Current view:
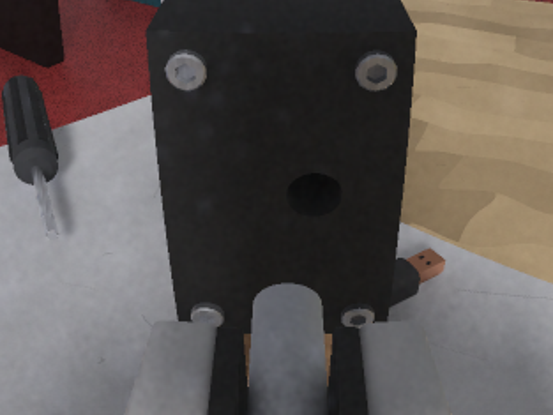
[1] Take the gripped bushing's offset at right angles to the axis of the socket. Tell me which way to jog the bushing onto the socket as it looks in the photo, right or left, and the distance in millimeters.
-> Right, 4.0 millimeters
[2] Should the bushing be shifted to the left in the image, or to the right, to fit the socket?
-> It should be shifted to the right.
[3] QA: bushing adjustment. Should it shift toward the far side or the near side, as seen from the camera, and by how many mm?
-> Far side, 2.1 mm
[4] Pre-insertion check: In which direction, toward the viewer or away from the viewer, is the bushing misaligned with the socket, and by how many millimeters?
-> Toward the viewer, 2.1 mm
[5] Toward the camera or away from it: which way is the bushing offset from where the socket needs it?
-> Toward
